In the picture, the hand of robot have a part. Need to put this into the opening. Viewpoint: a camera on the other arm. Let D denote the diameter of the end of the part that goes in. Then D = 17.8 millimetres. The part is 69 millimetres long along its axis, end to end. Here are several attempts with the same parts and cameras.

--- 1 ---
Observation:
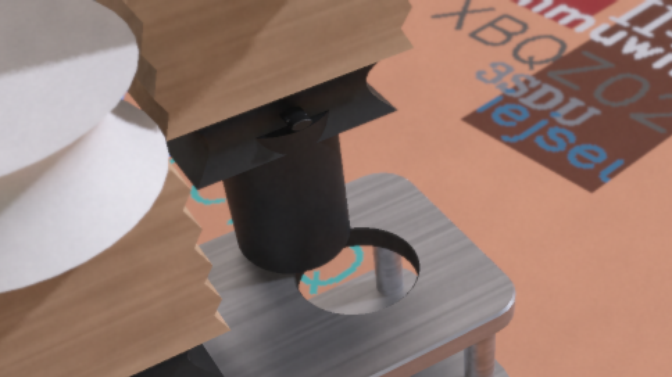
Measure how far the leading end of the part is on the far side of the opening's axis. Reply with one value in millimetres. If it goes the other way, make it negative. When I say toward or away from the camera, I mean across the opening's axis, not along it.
9.2
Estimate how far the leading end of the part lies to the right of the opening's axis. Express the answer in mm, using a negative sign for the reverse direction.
-8.7
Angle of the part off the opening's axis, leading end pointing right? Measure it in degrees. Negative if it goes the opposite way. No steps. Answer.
0
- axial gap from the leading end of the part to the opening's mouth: 0.2 mm

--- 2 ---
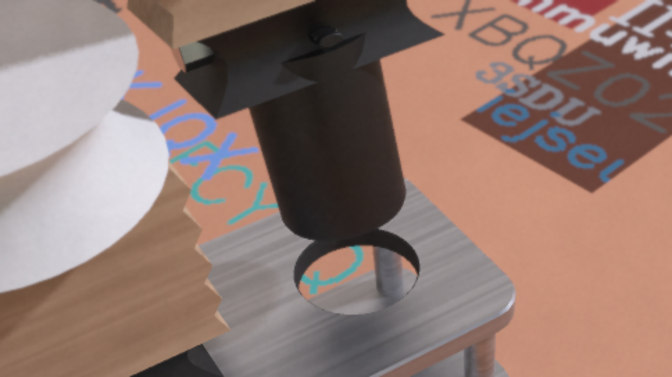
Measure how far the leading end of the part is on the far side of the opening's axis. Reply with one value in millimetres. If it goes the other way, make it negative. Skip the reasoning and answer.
-1.7
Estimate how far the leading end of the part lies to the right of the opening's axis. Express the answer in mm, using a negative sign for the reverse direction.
-0.6
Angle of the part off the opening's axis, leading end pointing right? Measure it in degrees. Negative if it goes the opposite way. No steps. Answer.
6
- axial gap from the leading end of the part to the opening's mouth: 13.3 mm

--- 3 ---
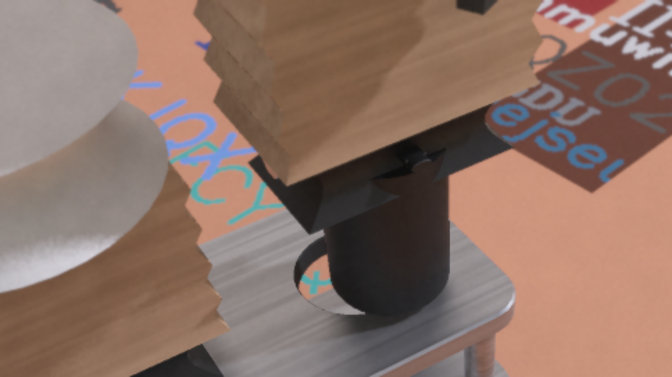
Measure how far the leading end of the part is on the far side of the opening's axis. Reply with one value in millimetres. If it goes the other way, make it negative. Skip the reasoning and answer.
-3.5
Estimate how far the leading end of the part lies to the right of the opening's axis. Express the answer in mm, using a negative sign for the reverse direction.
4.9
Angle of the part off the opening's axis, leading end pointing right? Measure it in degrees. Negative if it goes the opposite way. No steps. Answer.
-1
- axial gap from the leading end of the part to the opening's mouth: 1.3 mm

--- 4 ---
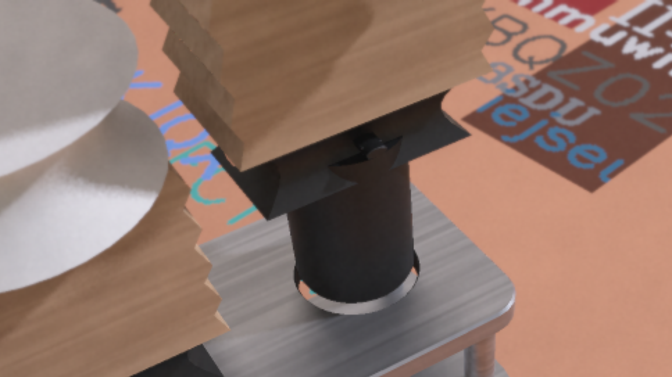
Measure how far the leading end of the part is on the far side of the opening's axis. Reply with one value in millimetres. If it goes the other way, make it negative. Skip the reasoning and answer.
0.0
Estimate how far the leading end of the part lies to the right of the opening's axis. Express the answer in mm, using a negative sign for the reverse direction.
0.0
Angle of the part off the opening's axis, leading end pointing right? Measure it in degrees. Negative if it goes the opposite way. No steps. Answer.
0
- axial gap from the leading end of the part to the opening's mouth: 1.1 mm

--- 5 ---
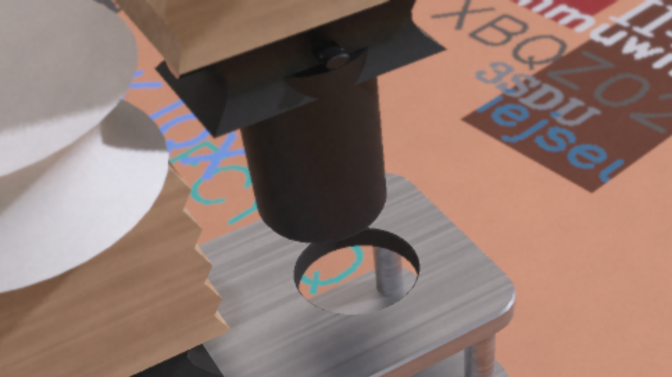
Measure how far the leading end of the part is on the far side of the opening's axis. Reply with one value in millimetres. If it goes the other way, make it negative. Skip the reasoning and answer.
-2.8
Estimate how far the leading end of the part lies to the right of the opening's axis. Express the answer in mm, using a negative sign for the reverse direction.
-3.6
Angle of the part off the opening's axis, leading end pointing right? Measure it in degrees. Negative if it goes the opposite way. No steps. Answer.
0
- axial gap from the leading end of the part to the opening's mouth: 15.6 mm

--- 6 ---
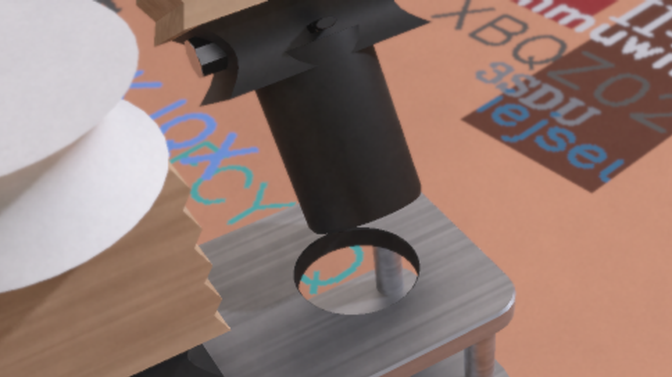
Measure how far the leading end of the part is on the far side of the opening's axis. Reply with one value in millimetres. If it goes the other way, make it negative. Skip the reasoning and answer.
3.4
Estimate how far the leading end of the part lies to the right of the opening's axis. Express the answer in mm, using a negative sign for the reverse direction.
2.5
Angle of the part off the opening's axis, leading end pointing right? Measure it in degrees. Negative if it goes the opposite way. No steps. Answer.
14
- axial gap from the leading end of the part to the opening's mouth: 8.0 mm

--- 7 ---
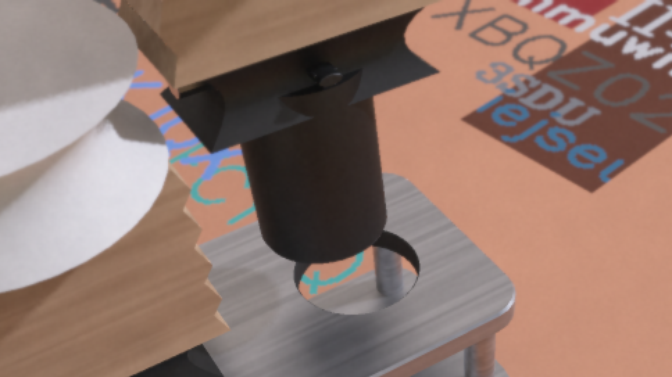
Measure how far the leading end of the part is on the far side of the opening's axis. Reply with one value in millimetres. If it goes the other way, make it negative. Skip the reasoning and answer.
-3.0
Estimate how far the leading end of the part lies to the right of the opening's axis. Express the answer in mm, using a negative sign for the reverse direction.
-3.8
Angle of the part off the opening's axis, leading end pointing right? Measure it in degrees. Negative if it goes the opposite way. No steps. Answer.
1
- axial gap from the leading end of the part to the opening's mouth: 11.6 mm

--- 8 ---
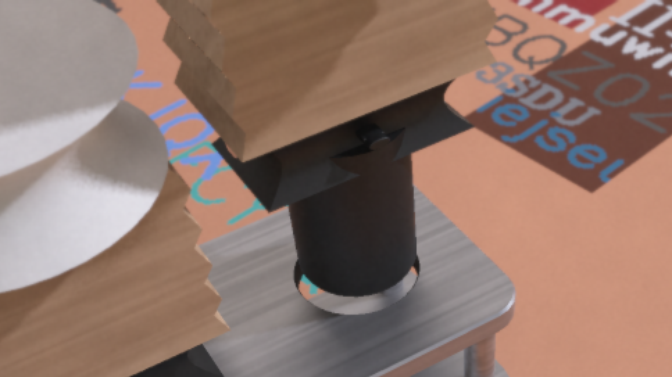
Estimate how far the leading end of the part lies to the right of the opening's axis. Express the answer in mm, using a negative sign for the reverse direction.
0.4
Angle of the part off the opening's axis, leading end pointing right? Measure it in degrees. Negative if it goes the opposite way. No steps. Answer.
0
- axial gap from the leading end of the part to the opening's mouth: 2.4 mm
